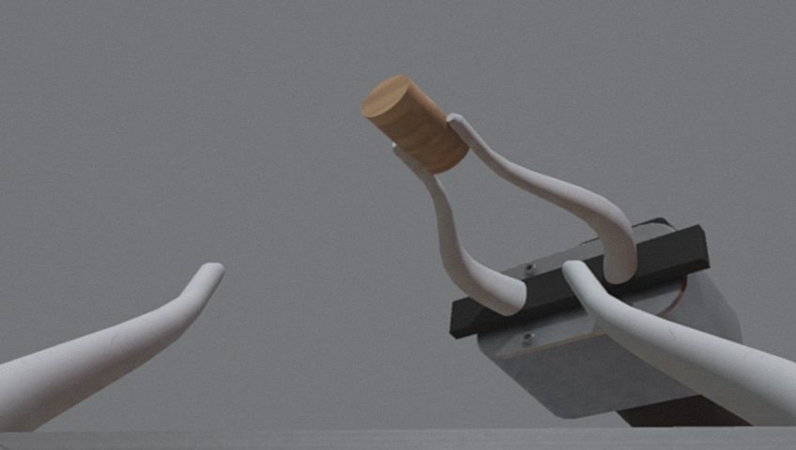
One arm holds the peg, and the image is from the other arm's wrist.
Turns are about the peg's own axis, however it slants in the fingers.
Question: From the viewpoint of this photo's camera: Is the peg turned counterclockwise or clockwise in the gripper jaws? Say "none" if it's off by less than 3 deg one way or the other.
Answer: counterclockwise

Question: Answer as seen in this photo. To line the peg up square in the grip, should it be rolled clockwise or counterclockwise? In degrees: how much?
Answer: 7 deg clockwise
